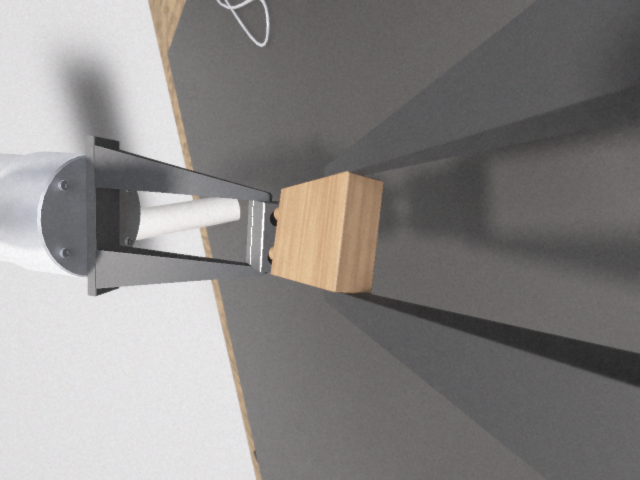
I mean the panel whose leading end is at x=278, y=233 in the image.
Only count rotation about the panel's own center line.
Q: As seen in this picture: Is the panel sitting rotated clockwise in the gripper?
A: yes

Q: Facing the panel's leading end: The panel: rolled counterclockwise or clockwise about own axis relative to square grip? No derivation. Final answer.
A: counterclockwise
